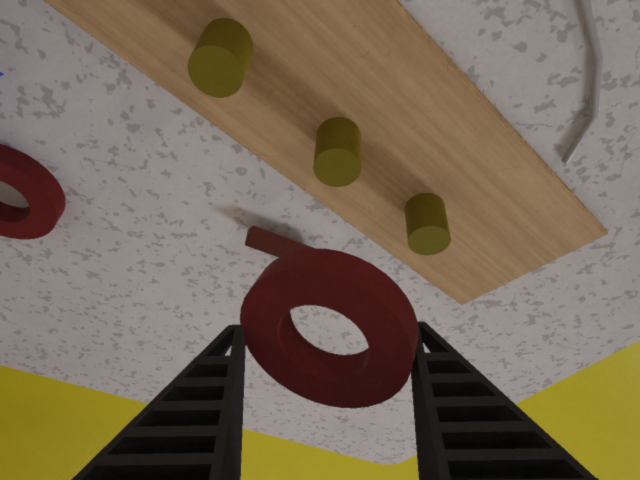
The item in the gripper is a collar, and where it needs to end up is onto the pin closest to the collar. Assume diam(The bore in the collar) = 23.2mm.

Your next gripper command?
Tilt the collar's back end 16° right and 13° away from the camera, pivoting on its leading end. Move the collar 8 mm towards the camera. Then guide it straight on.
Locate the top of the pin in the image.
[337, 168]
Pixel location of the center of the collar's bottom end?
[333, 320]
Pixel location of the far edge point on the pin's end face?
[336, 187]
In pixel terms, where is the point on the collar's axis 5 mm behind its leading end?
[326, 333]
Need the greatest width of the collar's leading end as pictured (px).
172 px
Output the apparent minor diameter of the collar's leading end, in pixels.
124 px
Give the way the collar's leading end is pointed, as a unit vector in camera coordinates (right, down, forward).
[0.32, -0.51, 0.80]
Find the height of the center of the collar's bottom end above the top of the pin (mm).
52 mm
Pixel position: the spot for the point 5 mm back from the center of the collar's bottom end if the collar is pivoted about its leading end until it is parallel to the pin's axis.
[332, 337]
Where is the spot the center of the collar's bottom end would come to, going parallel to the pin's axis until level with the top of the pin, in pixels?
[338, 188]
